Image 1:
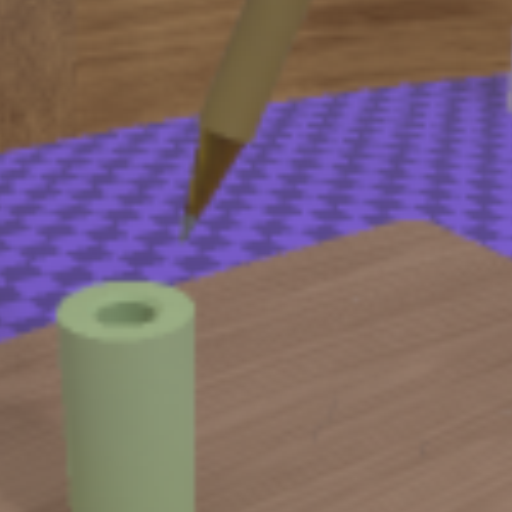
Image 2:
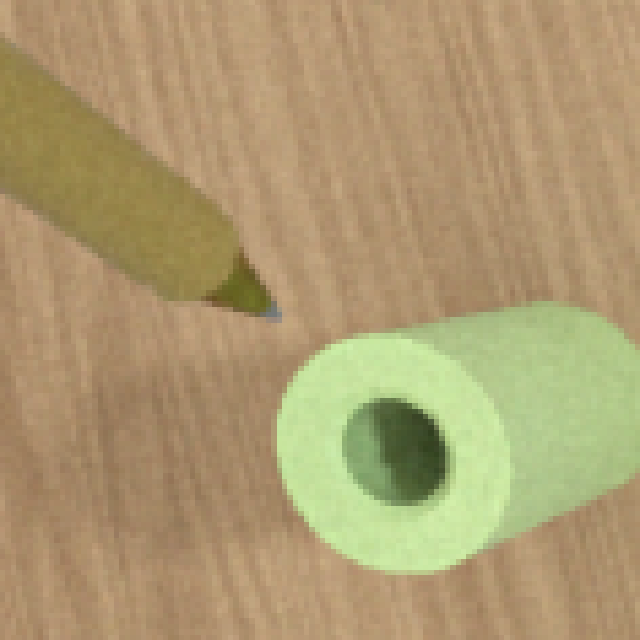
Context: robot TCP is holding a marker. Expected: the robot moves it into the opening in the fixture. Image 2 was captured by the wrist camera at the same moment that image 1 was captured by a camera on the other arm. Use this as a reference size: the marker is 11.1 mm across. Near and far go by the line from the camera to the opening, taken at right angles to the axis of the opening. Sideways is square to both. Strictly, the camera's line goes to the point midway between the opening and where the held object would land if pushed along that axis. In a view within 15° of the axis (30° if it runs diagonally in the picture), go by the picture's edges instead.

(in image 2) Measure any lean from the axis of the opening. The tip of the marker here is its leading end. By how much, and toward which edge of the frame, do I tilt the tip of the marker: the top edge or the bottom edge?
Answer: 19.9° toward the top edge

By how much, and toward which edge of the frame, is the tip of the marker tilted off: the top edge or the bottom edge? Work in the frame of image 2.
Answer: 19.9° toward the bottom edge

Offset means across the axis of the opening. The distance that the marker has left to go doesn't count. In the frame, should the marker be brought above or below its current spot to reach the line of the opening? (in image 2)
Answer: Below

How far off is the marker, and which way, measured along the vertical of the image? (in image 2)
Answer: 17 mm toward the top

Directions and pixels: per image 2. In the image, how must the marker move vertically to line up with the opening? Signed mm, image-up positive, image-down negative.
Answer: -17 mm

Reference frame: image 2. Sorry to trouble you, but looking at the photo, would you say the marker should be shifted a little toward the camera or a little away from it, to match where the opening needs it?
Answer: toward
